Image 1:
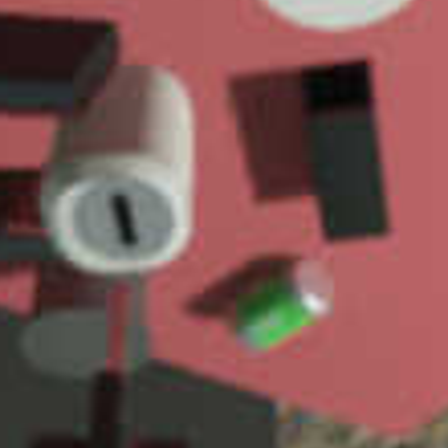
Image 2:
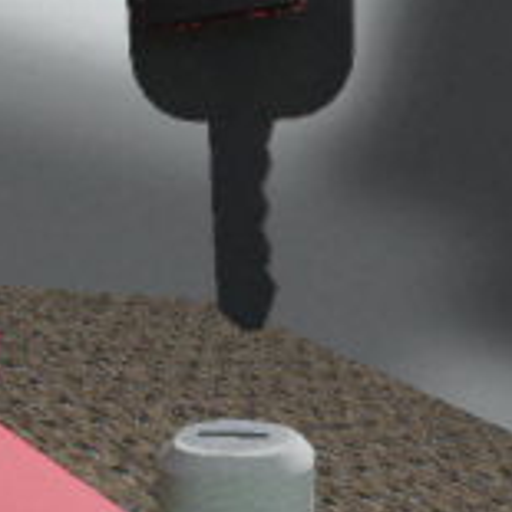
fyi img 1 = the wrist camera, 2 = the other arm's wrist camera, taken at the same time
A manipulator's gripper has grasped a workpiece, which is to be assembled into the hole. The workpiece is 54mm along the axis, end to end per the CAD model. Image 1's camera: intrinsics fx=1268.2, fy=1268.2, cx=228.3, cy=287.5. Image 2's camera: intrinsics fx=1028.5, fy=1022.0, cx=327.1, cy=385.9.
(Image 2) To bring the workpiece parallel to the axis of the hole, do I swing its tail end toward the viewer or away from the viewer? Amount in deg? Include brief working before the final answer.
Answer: If it were straight, the workpiece would be seen about 80° from end-on
It's seen about 83° from end-on
Its tail end leans 83 - 80 = 3° away from the viewer, so its tip points toward the viewer
Final answer: Toward, 3 degrees
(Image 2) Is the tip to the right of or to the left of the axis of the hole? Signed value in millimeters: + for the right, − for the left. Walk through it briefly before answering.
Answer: Tip at [253, 330], hole at [233, 434]
Gap along the axis ≈ 14.1 mm
Pushed straight in, it lands at [252, 435]
Its miss has a component of 19.0 px to the right
Scale that way ≈ 7.61 px/mm
Offset = 19.0 / 7.61 = 2.5 mm
Final answer: 2.5
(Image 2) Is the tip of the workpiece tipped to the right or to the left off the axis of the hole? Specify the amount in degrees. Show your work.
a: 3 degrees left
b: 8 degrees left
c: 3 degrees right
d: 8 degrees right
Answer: Tip at [253, 330]
30 mm back along its center line: [243, 90]
If it were straight, that would be at [255, 89]
The difference has a component of 12.3 px to the left
At about 8.17 px/mm, that's 12.3 / 8.17 = 1.5 mm
Its tail end leans asin(1.5 / 30) = 3° that way, so its tip points to the right
Final answer: c
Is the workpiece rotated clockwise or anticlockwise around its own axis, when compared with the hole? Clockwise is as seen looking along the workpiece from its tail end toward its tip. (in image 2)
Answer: Clockwise
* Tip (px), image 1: [121, 298]
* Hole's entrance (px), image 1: [123, 220]
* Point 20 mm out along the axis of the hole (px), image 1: [114, 312]
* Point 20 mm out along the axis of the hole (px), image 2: [234, 284]
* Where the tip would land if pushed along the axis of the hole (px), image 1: [127, 234]
